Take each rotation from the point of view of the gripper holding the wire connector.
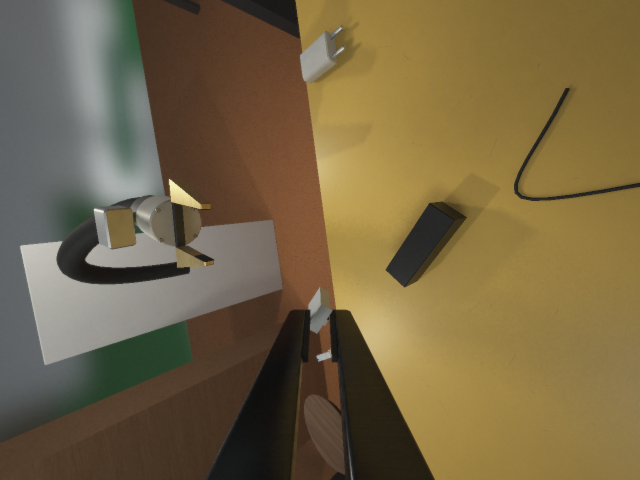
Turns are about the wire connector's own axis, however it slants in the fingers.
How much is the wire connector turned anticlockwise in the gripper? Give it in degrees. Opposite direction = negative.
-31
